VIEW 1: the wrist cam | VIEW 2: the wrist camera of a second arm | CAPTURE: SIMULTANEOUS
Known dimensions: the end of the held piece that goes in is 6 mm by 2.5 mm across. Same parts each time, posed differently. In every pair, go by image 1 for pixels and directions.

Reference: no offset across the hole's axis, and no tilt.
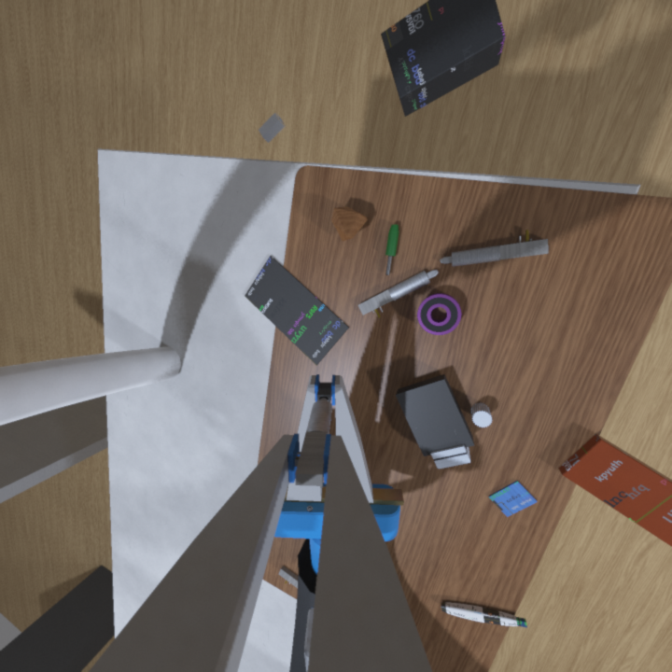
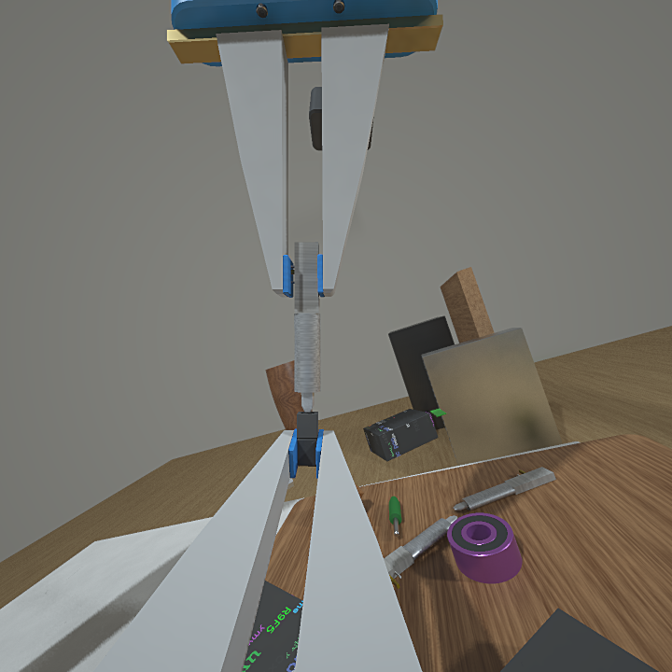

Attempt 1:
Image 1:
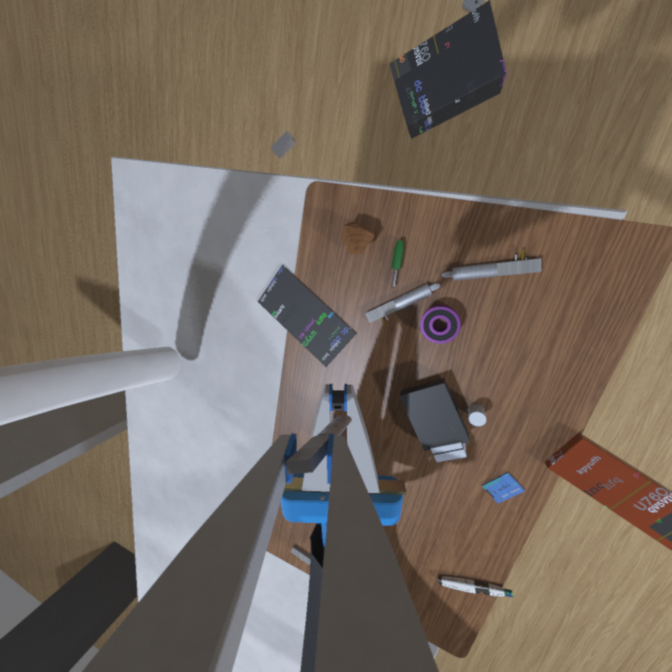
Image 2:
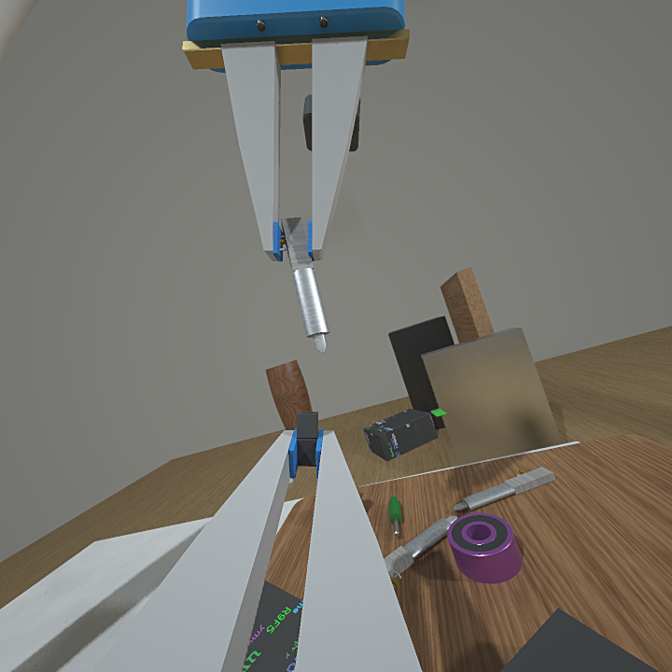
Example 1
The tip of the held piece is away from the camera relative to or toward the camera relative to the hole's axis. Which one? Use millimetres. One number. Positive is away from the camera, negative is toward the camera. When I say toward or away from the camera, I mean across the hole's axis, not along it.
-8.6
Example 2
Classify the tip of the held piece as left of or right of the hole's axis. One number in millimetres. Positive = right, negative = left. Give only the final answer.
6.2

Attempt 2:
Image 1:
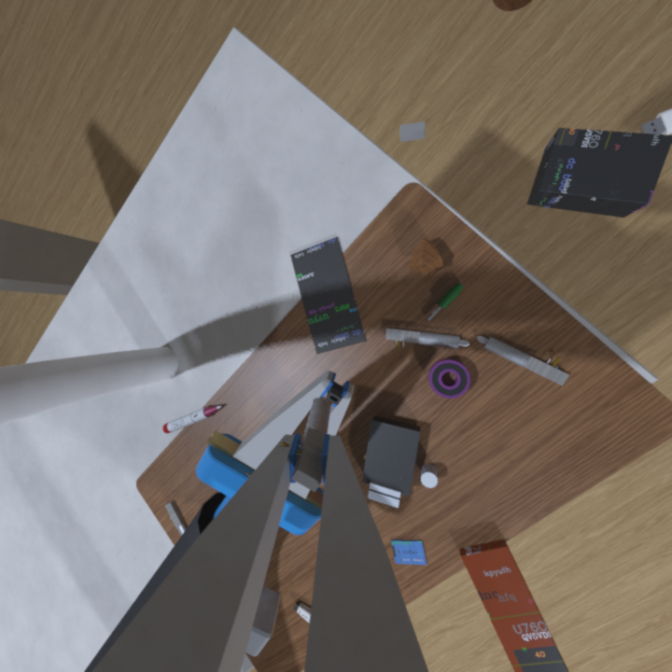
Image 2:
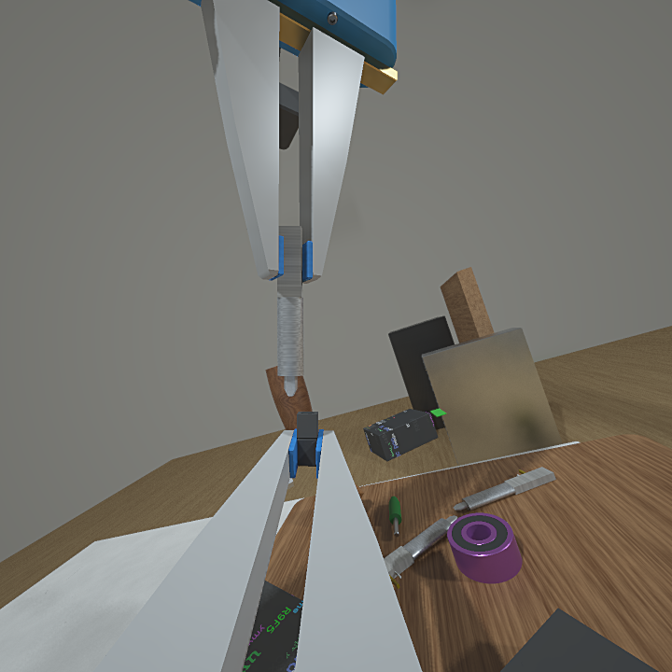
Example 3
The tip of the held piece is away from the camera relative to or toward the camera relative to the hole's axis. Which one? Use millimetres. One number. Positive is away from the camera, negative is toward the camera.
-3.4
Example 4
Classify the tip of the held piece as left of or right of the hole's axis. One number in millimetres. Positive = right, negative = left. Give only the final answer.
-7.2
